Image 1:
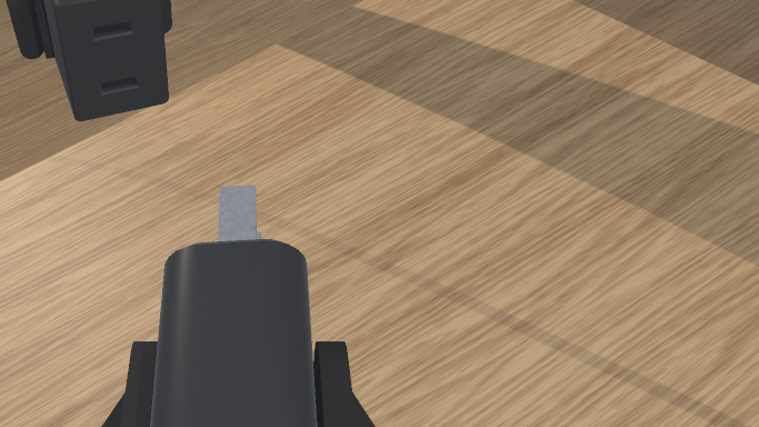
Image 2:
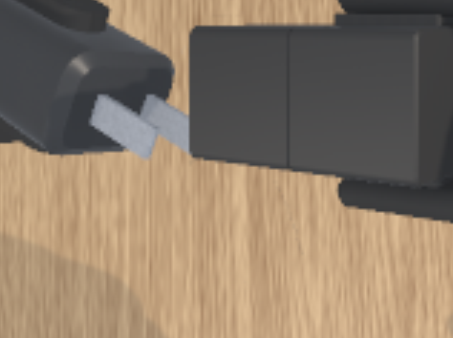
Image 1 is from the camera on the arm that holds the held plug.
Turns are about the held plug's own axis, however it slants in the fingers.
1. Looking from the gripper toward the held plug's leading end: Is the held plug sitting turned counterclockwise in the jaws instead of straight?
yes
